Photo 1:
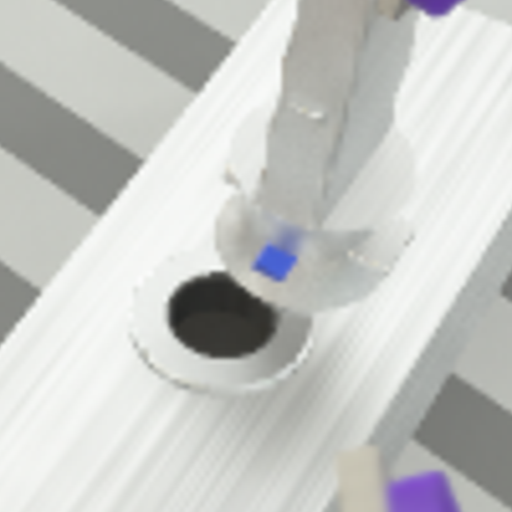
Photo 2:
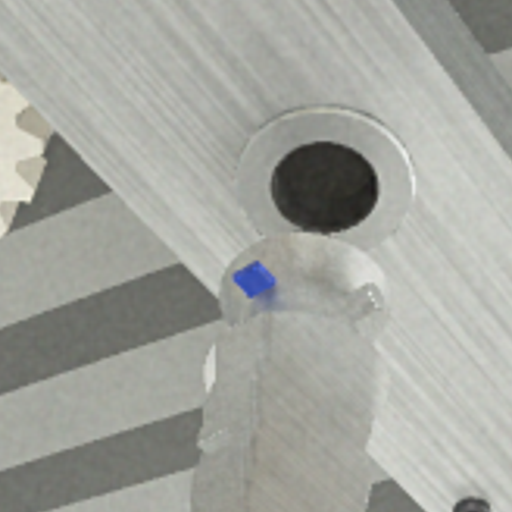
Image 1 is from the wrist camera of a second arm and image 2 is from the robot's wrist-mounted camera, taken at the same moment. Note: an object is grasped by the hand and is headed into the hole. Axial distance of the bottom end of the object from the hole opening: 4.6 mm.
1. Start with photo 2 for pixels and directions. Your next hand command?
Swing the object's back end 3 degrees to the near side, pivoting on its tip. Move the object 1.1 mm right and 7.7 mm to the near side. Then slide it straight in.
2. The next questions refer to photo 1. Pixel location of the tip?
(293, 279)
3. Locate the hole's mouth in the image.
(222, 315)
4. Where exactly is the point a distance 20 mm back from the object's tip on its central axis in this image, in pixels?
(325, 153)
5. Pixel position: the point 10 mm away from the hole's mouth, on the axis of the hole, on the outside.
(229, 256)
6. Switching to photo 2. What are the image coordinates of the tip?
(309, 265)
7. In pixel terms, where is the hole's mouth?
(324, 188)
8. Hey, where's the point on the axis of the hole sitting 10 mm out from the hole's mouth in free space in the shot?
(321, 238)
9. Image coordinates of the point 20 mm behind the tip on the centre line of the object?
(295, 388)
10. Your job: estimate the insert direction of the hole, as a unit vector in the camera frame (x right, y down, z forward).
[-0.03, -0.68, 0.74]
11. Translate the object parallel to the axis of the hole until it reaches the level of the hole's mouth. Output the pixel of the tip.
(311, 242)
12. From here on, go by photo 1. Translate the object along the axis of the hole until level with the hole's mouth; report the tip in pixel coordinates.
(289, 305)
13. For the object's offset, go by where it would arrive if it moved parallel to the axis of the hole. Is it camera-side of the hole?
No.
